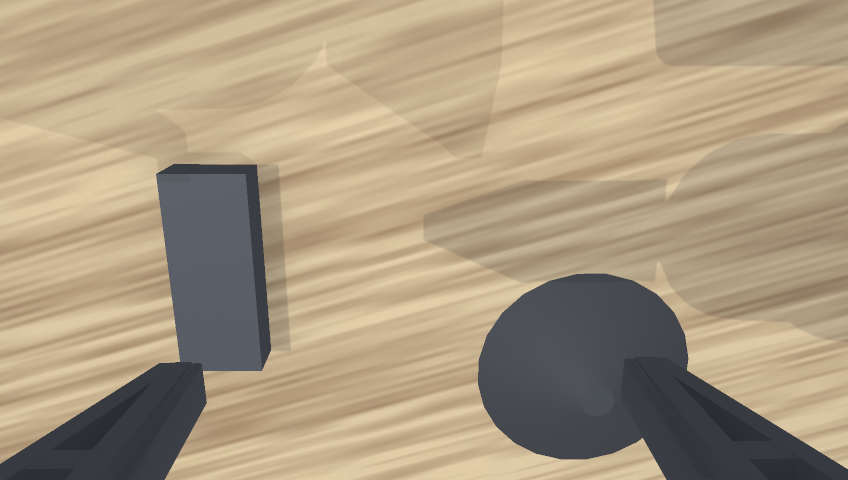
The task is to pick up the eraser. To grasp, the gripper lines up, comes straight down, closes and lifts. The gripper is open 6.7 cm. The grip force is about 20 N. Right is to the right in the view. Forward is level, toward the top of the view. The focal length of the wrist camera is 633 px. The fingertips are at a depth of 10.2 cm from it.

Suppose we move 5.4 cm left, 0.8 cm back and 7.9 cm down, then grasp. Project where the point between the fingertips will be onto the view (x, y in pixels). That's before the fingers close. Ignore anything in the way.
(220, 259)

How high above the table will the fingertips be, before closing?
0.8 cm

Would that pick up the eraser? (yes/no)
yes

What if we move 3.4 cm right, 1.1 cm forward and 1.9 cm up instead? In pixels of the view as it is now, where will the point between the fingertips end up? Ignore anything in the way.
(681, 377)
